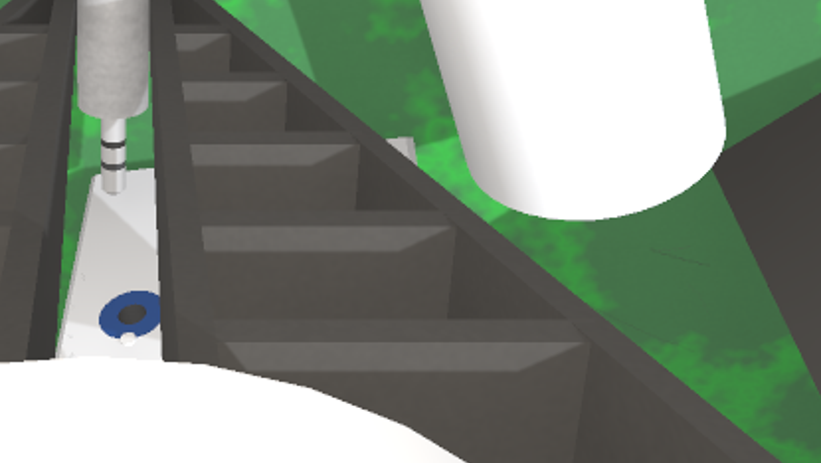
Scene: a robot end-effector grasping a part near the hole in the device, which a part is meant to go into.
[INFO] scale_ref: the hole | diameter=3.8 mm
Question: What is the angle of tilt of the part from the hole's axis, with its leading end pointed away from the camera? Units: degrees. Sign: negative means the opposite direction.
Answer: -5
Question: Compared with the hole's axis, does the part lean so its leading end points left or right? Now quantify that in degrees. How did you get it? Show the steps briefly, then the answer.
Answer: Leading end at (113, 190)
20 mm back along its center line: (113, 64)
If it were straight, that would be at (80, 76)
The difference has a component of 34.5 px right
At about 7.18 px/mm, that's 34.5 / 7.18 = 4.8 mm
Its tail end leans asin(4.8 / 20) = 14° that way, so its leading end points left
Final answer: Left, 14°
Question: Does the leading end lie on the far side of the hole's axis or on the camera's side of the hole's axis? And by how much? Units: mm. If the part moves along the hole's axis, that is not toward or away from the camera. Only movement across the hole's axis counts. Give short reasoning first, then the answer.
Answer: Leading end at (113, 190), hole at (132, 314)
Gap along the axis ≈ 2.7 mm
Pushed straight in, it lands at (117, 205)
Its miss has a component of 108.5 px away from the camera
Scale that way ≈ 4.56 px/mm
Offset = 108.5 / 4.56 = 23.8 mm
Final answer: Far side, 23.8 mm
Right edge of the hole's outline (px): (146, 310)
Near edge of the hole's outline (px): (134, 323)
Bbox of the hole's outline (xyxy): [117, 304, 146, 324]
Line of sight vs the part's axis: 61°
